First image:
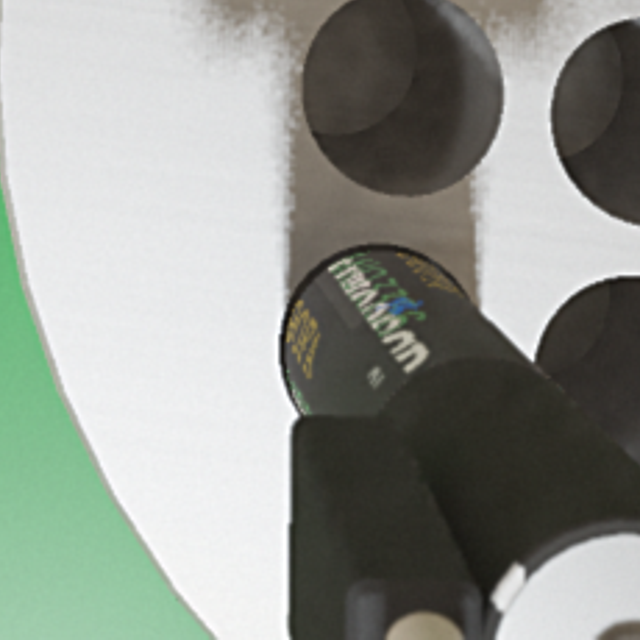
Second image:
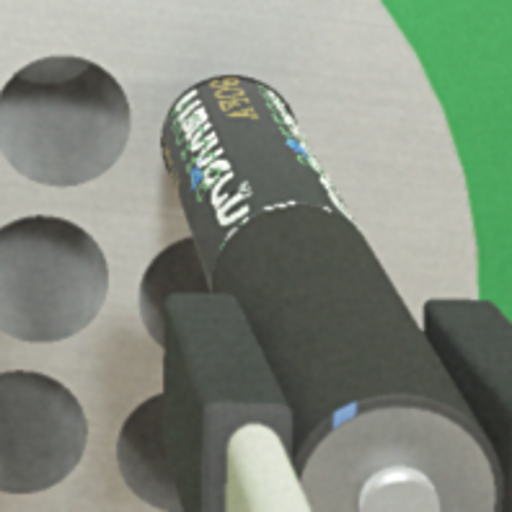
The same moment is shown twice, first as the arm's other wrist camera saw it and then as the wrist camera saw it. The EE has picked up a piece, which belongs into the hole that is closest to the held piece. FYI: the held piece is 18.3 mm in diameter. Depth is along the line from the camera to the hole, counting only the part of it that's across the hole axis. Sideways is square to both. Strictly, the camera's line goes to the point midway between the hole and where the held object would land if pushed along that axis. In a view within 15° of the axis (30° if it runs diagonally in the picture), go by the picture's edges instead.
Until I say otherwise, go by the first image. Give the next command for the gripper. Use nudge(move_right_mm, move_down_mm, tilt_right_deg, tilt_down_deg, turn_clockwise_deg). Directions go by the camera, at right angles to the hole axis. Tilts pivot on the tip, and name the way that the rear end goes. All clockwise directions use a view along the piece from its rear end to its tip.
nudge(-0.1, -0.1, 0, 0, 0)
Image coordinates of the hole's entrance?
x=381, y=352
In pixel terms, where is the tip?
x=383, y=353
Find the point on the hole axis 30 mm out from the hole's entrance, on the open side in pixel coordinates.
x=467, y=467
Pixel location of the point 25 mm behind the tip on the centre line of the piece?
x=452, y=446
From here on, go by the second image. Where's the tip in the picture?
x=228, y=140
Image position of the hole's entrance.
x=229, y=141
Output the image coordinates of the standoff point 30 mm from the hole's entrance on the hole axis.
x=286, y=262
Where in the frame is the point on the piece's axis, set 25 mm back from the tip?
x=274, y=238
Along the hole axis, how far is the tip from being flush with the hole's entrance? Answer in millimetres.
0 mm
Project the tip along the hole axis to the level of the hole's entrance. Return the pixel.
x=228, y=140
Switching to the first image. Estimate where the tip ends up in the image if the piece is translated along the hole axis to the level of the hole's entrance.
x=383, y=353
